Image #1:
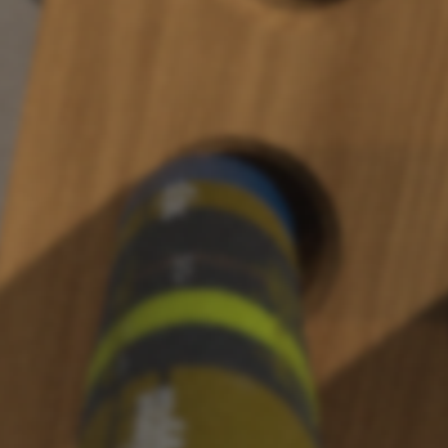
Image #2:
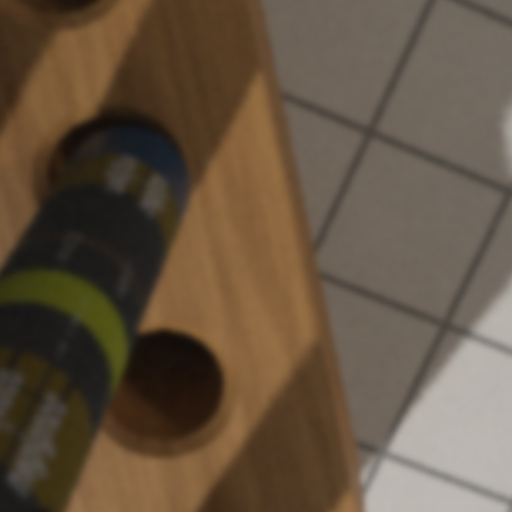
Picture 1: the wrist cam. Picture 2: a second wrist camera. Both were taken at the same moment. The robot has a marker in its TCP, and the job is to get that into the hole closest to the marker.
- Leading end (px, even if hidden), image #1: (205, 237)
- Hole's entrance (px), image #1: (234, 242)
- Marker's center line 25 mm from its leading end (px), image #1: (203, 302)
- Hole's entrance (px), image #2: (110, 180)
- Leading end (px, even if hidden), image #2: (129, 184)
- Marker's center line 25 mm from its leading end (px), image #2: (96, 248)
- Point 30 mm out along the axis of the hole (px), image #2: (89, 248)
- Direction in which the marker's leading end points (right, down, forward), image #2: [-0.01, -0.31, 0.95]
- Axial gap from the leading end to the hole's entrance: 2.6 mm
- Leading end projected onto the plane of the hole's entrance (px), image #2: (131, 178)
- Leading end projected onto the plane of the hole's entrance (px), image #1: (207, 231)
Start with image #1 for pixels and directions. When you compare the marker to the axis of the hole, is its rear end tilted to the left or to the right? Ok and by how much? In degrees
5.7° right
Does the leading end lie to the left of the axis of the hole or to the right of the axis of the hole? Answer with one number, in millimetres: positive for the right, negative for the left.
-2.8
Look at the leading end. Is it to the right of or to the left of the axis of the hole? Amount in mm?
2.8 mm left
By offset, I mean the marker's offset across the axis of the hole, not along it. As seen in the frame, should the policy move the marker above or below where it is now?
Below
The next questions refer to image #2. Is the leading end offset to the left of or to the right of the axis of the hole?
Right
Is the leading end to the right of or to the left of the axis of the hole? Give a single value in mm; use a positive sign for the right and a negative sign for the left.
2.7
